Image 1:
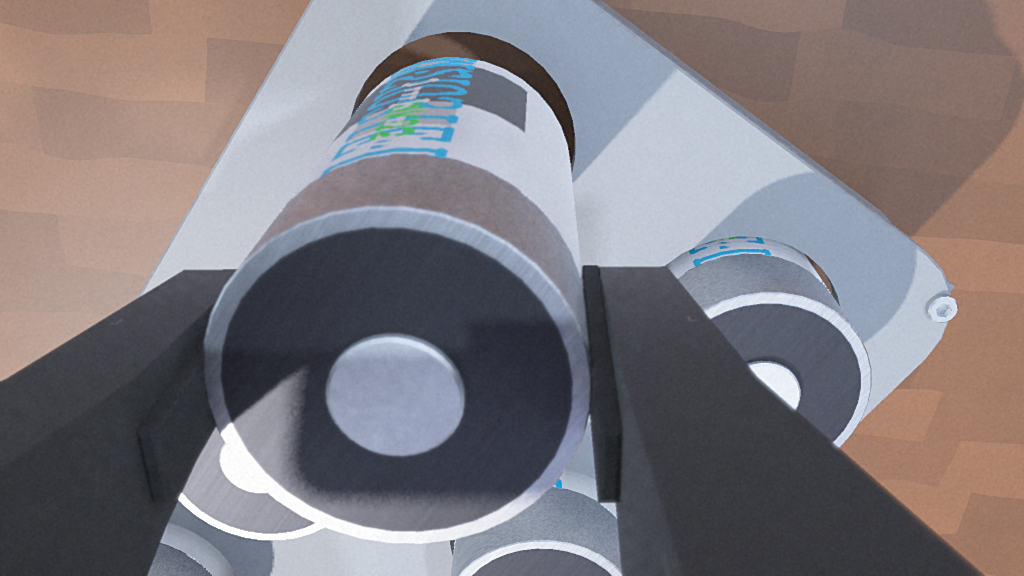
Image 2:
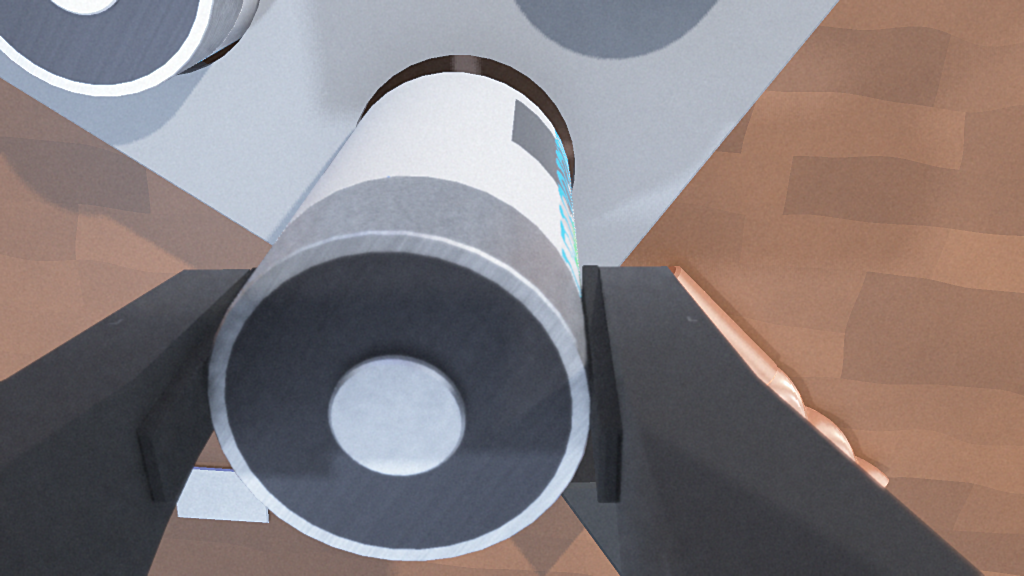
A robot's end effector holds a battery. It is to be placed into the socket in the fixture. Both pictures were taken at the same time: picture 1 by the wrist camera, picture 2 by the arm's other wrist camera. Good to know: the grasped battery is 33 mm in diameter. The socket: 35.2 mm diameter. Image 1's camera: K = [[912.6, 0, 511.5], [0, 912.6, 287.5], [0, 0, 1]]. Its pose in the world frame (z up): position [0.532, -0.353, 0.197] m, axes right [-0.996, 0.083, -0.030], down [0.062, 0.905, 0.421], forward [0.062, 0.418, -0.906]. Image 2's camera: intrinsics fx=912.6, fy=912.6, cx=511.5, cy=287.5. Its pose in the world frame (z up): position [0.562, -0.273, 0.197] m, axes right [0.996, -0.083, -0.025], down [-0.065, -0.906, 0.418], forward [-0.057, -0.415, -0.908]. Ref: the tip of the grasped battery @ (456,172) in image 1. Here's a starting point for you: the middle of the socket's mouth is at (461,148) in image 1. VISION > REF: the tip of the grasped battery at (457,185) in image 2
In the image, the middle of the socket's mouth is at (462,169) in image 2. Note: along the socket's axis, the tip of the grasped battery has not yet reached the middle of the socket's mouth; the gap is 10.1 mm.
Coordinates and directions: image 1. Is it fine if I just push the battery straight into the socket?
Yes. It's lined up and straight, so slide it straight in.
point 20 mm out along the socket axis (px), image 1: (450,190)
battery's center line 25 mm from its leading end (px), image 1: (439,235)
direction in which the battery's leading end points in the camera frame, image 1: [0.03, -0.42, 0.91]
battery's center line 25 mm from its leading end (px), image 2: (440,251)
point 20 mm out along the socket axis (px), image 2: (451,212)
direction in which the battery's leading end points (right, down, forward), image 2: [0.03, -0.42, 0.91]
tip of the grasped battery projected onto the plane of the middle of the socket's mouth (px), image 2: (462,165)
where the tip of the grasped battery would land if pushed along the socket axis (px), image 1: (462,152)
